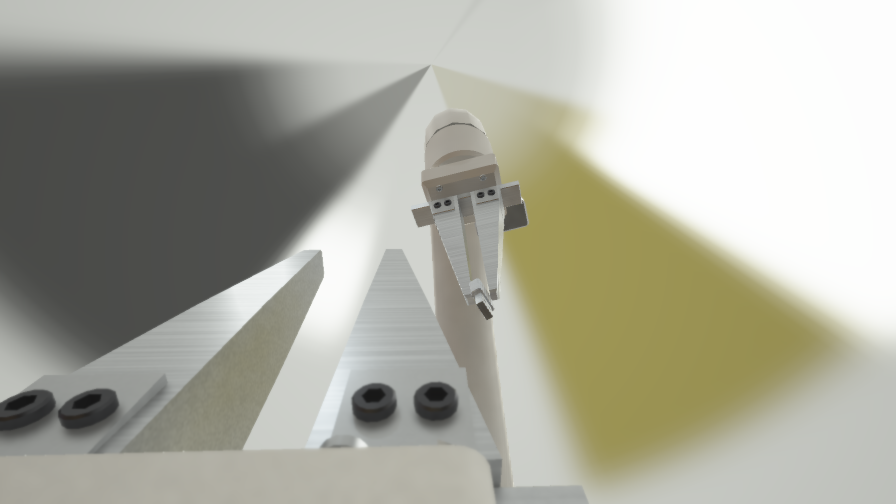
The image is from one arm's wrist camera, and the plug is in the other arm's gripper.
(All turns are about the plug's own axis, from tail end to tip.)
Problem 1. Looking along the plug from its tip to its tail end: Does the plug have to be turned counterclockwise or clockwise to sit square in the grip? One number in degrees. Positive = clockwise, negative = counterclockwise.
+18
